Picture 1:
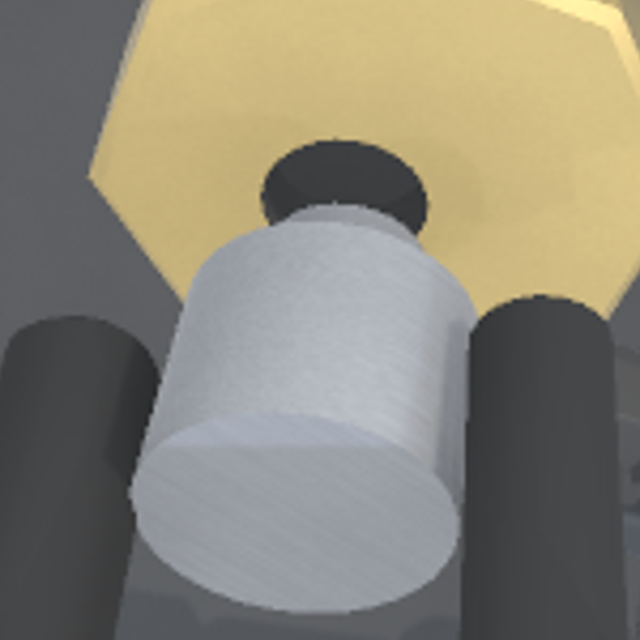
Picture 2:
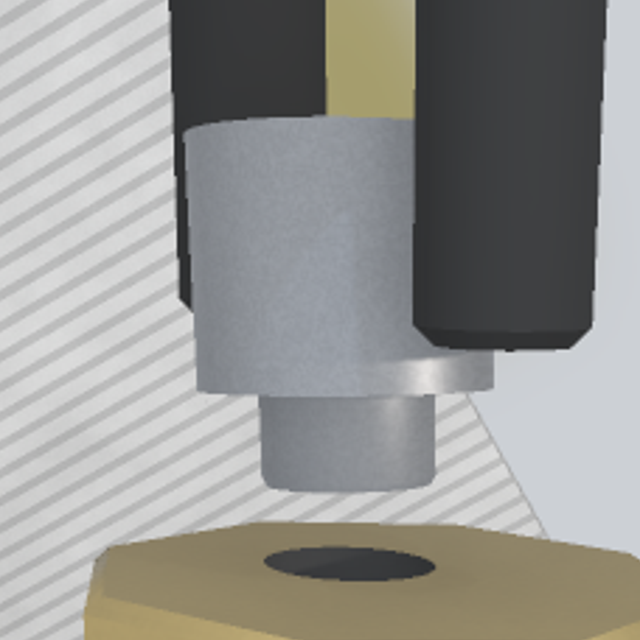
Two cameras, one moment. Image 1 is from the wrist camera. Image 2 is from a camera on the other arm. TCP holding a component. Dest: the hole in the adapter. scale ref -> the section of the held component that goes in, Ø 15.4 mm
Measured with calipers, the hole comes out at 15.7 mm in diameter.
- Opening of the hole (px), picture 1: [345, 203]
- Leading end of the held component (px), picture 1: [347, 262]
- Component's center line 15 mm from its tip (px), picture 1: [322, 384]
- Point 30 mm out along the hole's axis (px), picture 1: [316, 442]
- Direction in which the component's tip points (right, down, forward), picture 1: [0.00, -0.68, 0.73]
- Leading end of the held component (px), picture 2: [349, 483]
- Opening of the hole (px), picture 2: [350, 563]
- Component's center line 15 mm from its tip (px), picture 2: [344, 310]
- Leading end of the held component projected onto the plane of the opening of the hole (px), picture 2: [347, 565]
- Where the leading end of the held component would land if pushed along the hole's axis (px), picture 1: [353, 209]
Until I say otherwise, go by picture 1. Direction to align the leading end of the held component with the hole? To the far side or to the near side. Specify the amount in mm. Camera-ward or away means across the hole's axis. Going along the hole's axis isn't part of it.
Near side, 0.6 mm
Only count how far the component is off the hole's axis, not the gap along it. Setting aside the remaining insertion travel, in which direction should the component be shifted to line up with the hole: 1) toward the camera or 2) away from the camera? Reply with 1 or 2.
1
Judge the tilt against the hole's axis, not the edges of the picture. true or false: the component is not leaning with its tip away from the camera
true
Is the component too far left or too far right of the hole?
right
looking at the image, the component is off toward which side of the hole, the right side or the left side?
the right side
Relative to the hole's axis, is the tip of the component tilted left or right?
Right
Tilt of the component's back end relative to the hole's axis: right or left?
Left
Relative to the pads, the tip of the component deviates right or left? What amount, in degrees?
Right, 4°
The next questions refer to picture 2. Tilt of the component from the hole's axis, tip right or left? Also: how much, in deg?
Right, 3°
